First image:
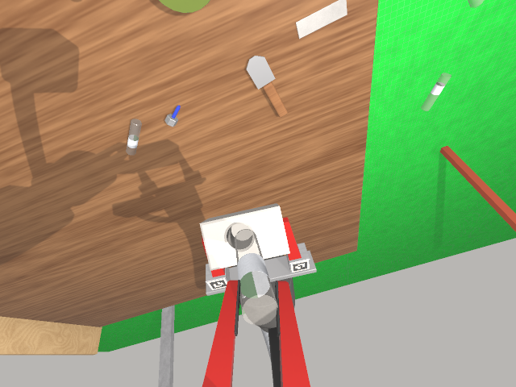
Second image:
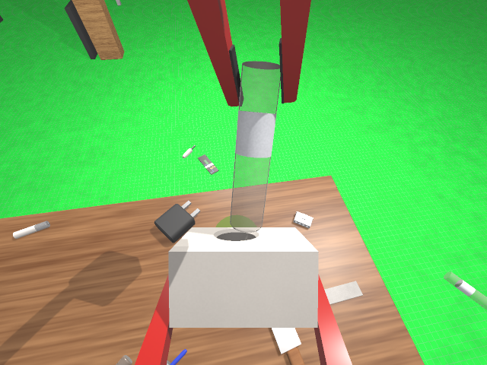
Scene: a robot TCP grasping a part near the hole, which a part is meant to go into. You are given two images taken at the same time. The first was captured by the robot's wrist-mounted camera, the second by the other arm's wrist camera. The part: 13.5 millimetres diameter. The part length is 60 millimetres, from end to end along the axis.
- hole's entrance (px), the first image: (239, 236)
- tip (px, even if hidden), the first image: (245, 238)
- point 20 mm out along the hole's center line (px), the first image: (236, 244)
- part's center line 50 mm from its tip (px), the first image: (256, 292)
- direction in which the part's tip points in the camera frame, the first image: [-0.14, -0.26, 0.96]
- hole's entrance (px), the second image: (236, 234)
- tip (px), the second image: (245, 225)
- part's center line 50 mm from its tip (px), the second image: (258, 97)
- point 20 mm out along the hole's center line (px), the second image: (236, 186)
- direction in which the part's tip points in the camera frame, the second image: [-0.09, 0.95, 0.31]
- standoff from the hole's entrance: 4.1 mm
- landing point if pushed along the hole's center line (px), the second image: (245, 234)
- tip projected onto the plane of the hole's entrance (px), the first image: (246, 237)
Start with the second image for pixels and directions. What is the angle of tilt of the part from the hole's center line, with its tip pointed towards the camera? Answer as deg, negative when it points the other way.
-16
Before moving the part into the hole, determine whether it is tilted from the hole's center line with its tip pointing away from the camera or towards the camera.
away
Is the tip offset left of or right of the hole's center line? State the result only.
right
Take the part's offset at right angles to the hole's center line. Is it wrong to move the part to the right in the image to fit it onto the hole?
Yes
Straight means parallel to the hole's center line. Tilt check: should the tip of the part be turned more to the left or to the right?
right
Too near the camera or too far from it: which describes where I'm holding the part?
Too near the camera.
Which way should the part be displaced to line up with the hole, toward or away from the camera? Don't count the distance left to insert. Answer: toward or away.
away
